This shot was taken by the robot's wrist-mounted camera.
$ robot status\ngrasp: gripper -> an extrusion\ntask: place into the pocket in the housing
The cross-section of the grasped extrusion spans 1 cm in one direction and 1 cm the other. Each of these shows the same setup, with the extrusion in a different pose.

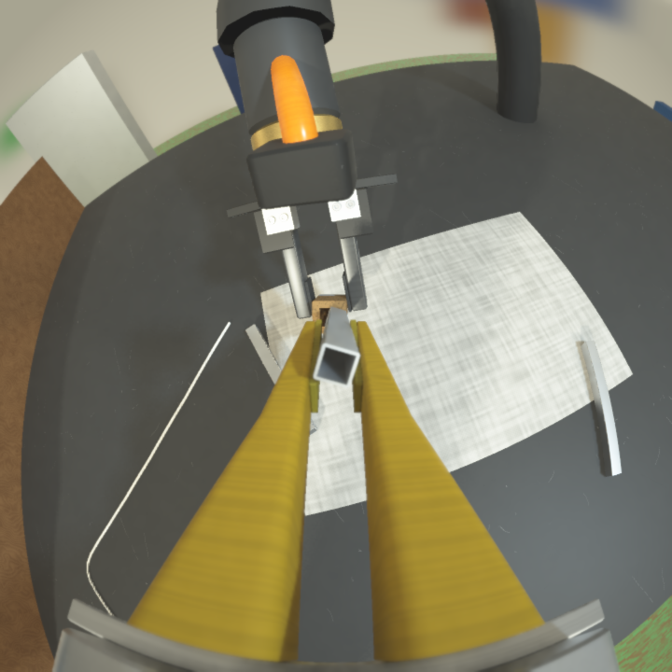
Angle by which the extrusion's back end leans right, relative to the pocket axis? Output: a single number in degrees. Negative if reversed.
5.3

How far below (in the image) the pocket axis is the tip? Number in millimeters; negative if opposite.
-2

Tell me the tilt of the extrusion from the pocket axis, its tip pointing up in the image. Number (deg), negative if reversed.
-6.4

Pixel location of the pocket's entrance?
(329, 317)

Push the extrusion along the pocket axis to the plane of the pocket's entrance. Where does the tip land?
(336, 315)

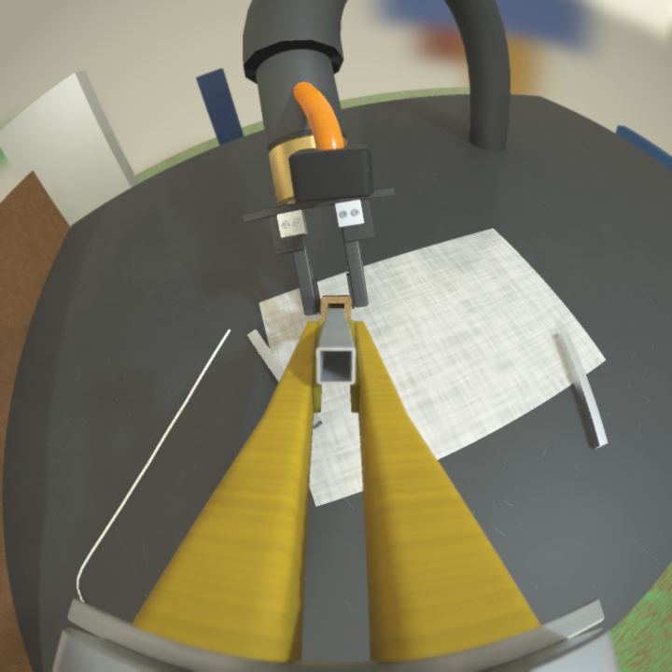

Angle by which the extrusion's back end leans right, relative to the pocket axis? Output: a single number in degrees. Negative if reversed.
0.0

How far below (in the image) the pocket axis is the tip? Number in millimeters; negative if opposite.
0

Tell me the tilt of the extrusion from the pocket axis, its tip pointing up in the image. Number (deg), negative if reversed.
0.0

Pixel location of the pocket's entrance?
(336, 312)

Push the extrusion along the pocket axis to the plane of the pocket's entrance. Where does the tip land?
(335, 312)

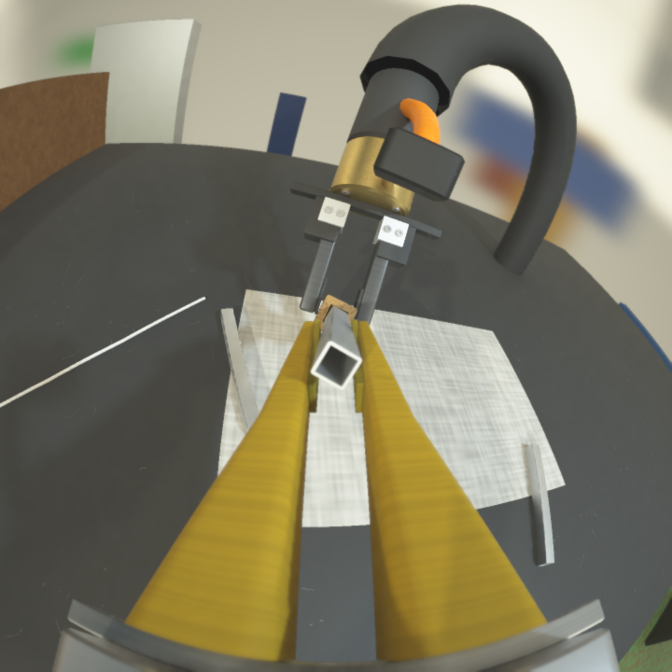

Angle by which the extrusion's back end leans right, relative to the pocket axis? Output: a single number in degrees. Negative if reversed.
-6.9

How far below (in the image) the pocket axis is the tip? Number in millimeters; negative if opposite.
0

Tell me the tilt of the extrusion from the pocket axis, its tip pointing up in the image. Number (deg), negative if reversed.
11.6

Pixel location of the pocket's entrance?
(335, 316)

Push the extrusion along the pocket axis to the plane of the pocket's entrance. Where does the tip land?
(335, 316)

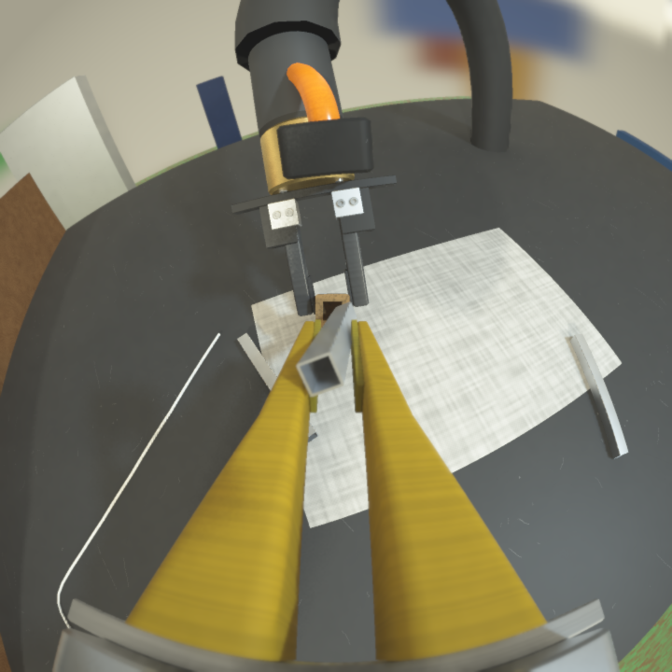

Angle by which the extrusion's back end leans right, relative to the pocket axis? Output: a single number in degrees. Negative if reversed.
-5.4

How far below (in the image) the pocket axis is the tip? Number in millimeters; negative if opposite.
0

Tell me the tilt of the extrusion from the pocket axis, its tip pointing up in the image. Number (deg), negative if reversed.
4.7

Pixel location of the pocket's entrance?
(332, 311)

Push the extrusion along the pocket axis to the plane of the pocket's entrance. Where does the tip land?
(345, 311)

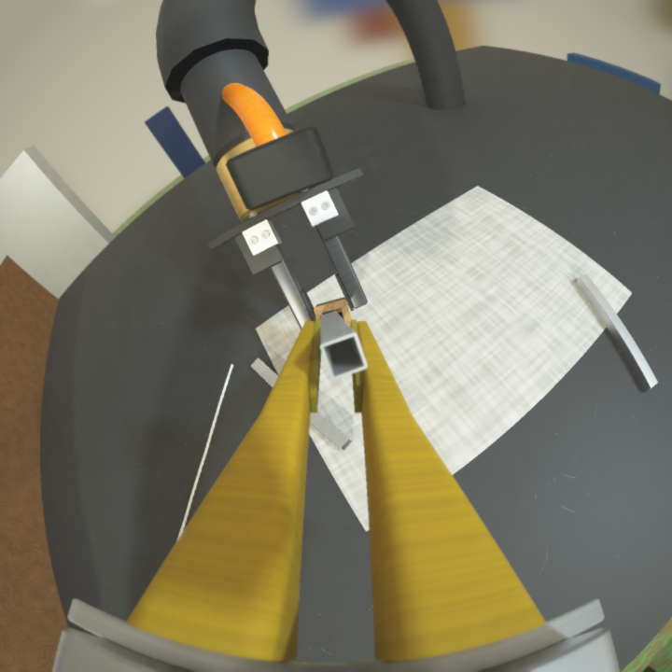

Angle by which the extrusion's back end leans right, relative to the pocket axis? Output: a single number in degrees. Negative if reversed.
2.9

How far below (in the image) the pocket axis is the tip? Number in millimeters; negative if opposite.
1

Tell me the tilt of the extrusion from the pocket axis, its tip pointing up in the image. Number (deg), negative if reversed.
-2.7

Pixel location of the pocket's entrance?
(334, 319)

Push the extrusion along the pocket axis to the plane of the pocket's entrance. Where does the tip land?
(330, 320)

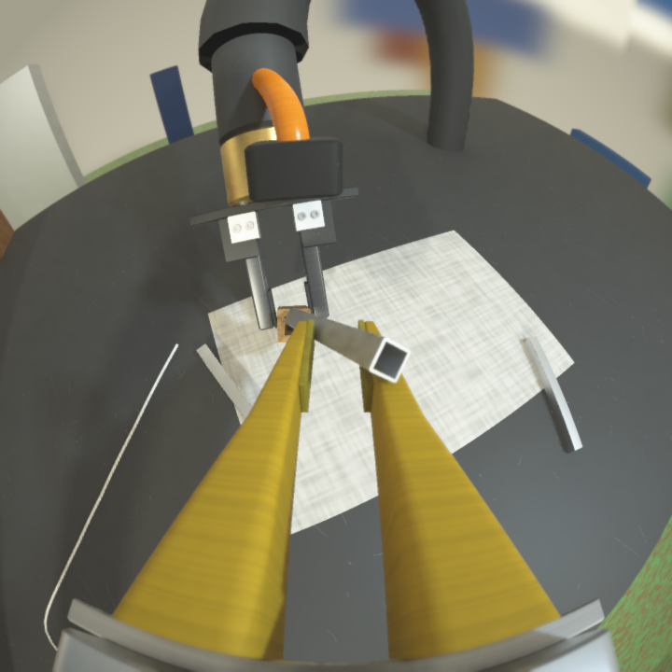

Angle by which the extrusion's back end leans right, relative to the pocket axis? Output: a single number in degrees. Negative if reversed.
12.1

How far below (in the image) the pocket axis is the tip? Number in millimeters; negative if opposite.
-5

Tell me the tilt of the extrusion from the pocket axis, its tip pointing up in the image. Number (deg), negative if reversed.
-0.3

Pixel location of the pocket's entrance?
(294, 325)

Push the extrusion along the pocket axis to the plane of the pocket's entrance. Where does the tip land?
(294, 317)
